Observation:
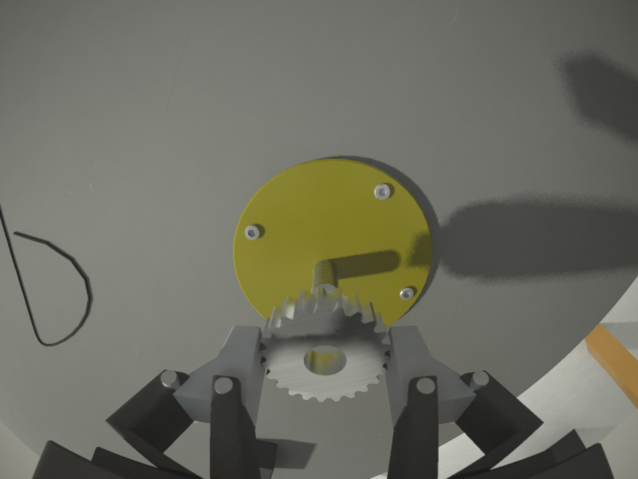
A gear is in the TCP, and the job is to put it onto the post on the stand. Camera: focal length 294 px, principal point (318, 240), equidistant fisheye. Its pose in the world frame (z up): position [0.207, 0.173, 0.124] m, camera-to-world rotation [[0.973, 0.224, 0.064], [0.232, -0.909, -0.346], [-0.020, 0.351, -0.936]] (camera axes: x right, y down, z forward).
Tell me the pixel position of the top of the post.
(325, 296)

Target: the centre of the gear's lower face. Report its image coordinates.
(325, 339)

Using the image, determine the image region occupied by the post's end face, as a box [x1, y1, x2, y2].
[311, 283, 339, 307]

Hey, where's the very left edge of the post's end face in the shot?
(311, 296)

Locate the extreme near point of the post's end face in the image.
(325, 283)

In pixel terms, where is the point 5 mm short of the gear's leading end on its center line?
(325, 350)

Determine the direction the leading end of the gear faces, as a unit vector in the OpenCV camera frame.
[0.02, -0.35, 0.94]

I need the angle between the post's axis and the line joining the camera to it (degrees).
31 deg

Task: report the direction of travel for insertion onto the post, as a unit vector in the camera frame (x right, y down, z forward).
[0.02, -0.35, 0.94]

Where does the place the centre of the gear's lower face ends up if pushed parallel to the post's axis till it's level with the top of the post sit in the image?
(325, 296)

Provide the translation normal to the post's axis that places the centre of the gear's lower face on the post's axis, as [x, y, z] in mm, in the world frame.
[0.0, 0.1, 0.0]

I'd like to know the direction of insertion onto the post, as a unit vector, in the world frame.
[0.00, 0.00, -1.00]

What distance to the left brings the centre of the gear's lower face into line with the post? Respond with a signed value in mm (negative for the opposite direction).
0

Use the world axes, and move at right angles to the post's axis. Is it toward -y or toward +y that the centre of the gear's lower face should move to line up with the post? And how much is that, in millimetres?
0 mm

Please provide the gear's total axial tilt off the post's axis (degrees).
0 deg
